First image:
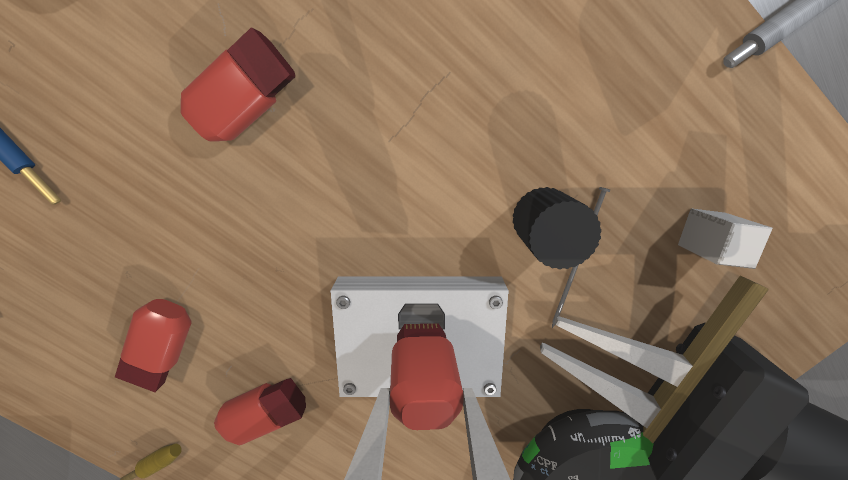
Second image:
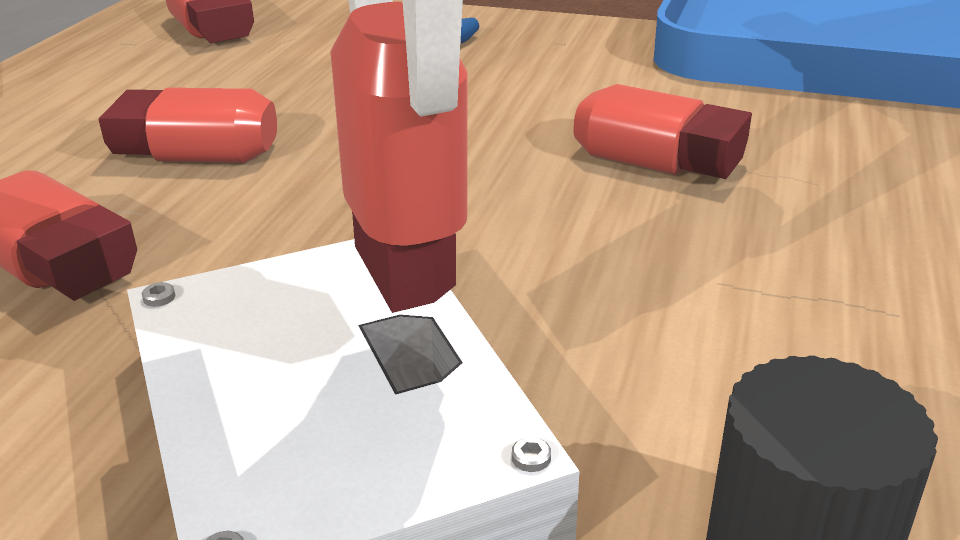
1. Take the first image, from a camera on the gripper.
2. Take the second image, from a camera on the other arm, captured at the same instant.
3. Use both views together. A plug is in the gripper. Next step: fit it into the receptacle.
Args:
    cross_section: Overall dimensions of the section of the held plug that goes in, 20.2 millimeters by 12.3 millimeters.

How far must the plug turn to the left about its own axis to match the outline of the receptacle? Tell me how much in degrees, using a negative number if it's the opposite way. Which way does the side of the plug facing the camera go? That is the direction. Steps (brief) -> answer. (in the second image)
Across its leading end, its midline runs from (372, 279) to (441, 263)
Matched to the receptacle, that would run from (372, 279) to (441, 263)
So it's rolled about 0°
So: 0

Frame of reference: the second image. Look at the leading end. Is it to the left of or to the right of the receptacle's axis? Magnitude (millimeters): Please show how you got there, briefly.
Leading end at (407, 271), receptacle at (412, 348)
Gap along the axis ≈ 16.5 mm
Pushed straight in, it lands at (412, 348)
Its miss has a component of 0.5 px to the right
Scale that way ≈ 5.6 px/mm
Offset = 0.5 / 5.6 = 0.1 mm
So: Right, 0.1 mm

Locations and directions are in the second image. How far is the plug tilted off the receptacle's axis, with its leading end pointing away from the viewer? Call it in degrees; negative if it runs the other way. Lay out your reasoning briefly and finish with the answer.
If it were straight, the plug would be seen about 57° from end-on
It's seen about 54° from end-on
Its rear end leans 57 - 54 = 3° toward the viewer, so its leading end points away from the viewer
So: 3
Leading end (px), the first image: (421, 336)
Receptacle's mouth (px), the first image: (421, 316)
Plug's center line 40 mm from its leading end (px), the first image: (427, 405)
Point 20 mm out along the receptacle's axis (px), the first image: (421, 341)
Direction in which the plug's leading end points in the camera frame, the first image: [-0.05, -0.31, 0.95]
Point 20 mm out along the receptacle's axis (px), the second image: (405, 254)
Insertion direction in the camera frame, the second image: [0.02, 0.84, 0.55]
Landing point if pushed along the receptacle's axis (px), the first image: (421, 316)
